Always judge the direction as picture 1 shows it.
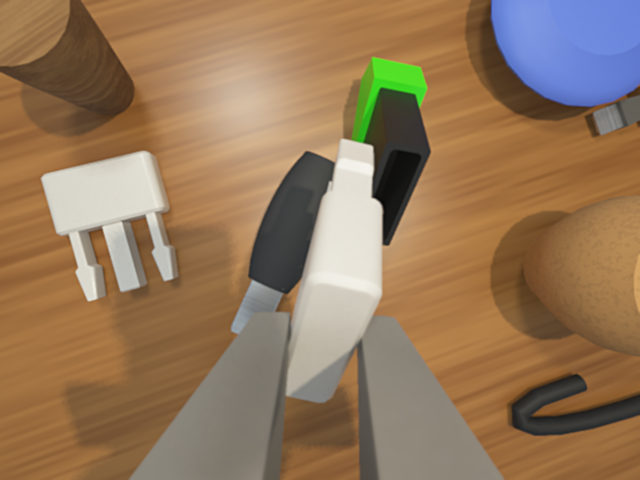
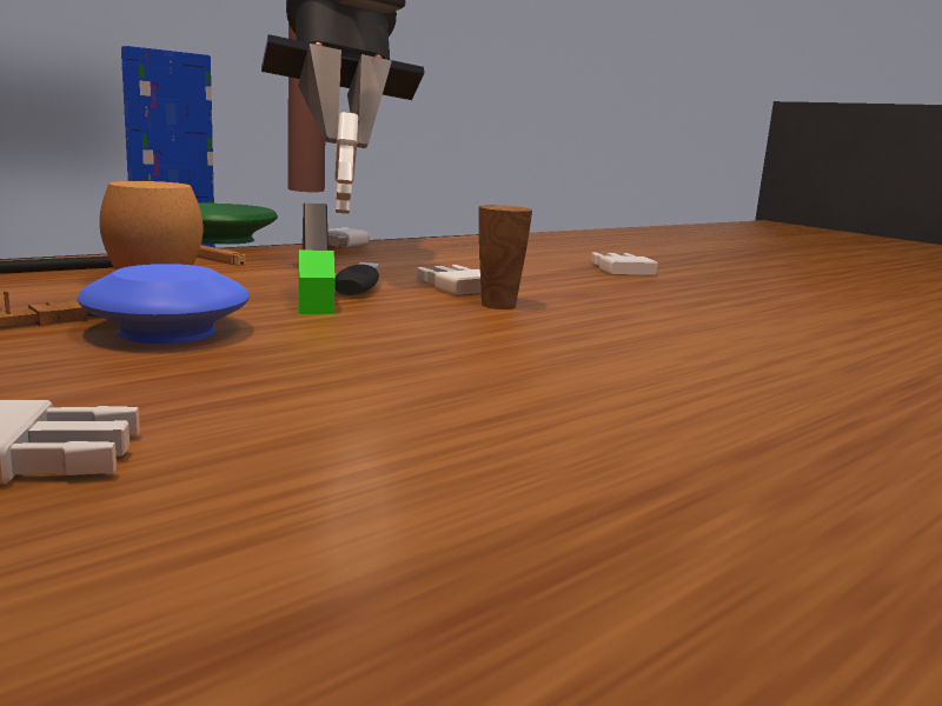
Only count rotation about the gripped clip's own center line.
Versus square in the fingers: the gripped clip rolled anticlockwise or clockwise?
Clockwise
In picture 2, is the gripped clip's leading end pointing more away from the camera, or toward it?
Toward
